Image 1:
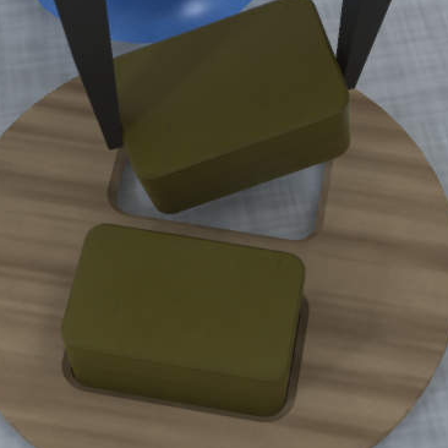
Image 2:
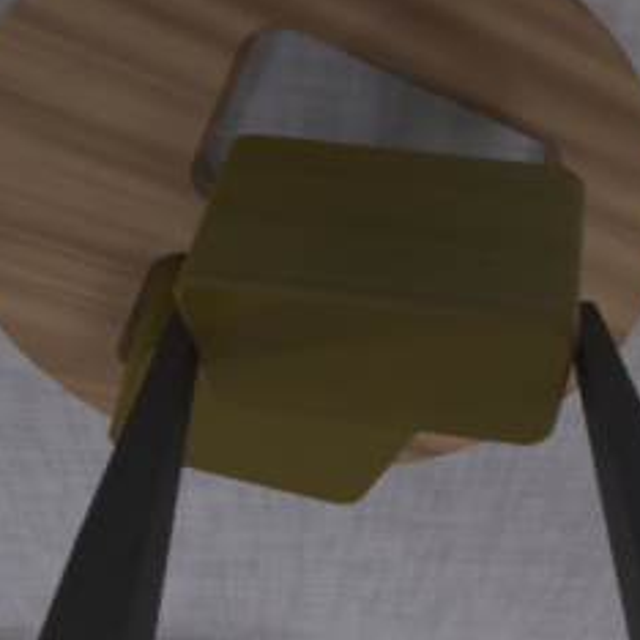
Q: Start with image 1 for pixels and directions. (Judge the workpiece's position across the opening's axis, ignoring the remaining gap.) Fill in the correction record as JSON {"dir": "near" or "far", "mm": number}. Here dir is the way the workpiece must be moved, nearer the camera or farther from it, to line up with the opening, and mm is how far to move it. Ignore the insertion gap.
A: {"dir": "near", "mm": 2.6}
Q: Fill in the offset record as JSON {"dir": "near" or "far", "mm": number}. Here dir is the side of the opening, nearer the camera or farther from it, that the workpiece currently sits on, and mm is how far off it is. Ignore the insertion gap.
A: {"dir": "far", "mm": 2.6}
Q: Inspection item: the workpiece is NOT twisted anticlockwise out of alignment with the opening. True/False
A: False
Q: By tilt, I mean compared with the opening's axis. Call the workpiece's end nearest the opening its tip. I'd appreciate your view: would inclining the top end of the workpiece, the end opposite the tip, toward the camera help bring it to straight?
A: No
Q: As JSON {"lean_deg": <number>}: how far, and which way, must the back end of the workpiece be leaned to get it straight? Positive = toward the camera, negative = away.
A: {"lean_deg": -12}
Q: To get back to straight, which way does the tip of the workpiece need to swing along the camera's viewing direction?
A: Toward the camera
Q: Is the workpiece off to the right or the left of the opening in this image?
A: The right
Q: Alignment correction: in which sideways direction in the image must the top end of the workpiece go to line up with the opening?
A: Right
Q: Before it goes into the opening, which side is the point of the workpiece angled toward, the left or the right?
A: It's angled toward the right.
